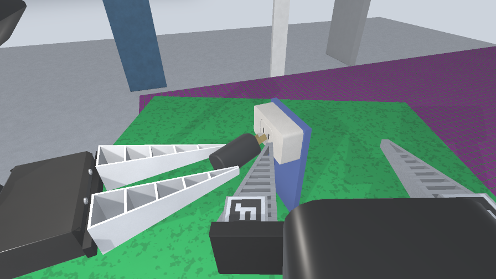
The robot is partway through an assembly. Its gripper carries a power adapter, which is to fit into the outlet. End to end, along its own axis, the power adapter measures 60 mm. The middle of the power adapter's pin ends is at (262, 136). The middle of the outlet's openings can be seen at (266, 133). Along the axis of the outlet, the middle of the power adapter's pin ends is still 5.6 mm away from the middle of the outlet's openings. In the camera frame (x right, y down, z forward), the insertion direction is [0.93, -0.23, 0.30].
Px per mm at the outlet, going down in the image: 0.9
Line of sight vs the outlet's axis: 68.0 degrees
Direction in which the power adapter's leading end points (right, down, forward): [0.72, -0.47, 0.51]
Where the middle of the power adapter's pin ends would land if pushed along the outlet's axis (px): (266, 135)

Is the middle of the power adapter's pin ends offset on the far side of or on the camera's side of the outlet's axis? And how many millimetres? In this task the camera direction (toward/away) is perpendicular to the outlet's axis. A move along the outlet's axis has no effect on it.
Hard to tell from this view: probably between 11.0 mm to the camera's side and 2.0 mm to the far side. I'd look again from closer, or from another side.

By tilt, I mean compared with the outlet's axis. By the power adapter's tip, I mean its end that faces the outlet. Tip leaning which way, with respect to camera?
Away from the camera.

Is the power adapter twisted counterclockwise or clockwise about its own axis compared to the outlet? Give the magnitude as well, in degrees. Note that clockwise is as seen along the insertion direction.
Unclear from this view: probably between 10.0 degrees counterclockwise and 46.0 degrees counterclockwise. I'd look again from closer, or from another side.

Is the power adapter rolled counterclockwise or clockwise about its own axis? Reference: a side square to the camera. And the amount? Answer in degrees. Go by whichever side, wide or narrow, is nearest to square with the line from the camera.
Can't tell exactly from this view: probably between 28.0 degrees clockwise and 8.0 degrees counterclockwise. I'd look again from closer, or from another side.

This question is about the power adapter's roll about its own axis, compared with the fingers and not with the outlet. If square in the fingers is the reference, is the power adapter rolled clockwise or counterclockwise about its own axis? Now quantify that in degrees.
Hard to tell from this view: probably between 21.0 degrees counterclockwise and 57.0 degrees counterclockwise. A closer look or another angle would help.

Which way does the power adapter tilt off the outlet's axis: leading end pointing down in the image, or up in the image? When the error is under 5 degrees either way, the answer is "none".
Up
